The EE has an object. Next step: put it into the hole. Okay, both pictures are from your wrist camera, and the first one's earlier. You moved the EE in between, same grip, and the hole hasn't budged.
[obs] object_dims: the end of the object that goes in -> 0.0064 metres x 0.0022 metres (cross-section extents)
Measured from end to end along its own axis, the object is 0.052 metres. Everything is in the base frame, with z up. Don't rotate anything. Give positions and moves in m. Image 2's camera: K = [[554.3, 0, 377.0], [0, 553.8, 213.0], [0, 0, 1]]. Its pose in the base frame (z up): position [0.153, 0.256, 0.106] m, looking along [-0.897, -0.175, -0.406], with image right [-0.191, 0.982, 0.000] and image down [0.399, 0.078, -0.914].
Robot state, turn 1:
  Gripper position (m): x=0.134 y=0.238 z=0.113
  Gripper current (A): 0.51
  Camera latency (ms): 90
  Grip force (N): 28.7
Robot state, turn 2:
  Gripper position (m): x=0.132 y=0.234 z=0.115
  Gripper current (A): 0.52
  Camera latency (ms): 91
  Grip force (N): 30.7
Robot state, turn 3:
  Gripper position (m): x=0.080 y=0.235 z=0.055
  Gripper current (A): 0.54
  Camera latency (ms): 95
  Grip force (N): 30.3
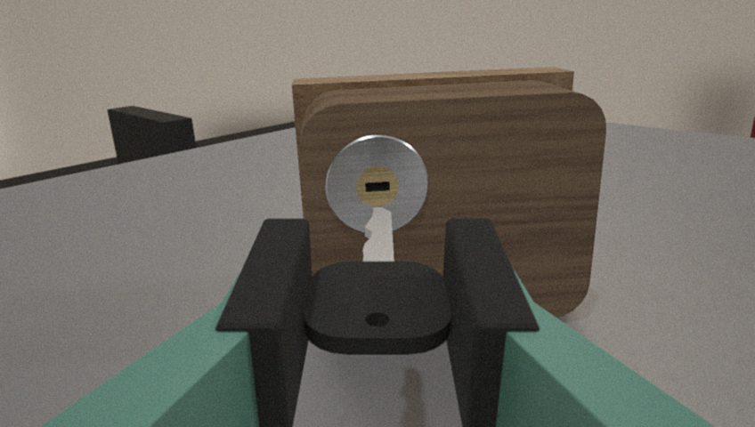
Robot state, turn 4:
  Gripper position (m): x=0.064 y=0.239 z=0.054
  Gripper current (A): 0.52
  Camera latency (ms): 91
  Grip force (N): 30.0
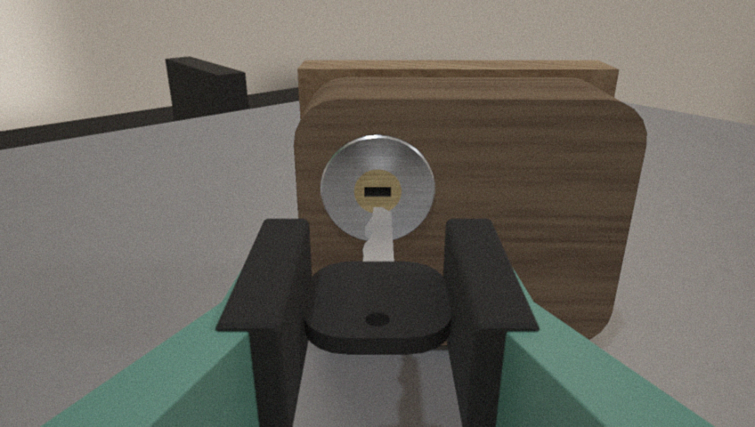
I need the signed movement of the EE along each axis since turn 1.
x=-0.070 y=0.001 z=-0.059
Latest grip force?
30.0 N
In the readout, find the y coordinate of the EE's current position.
0.239 m
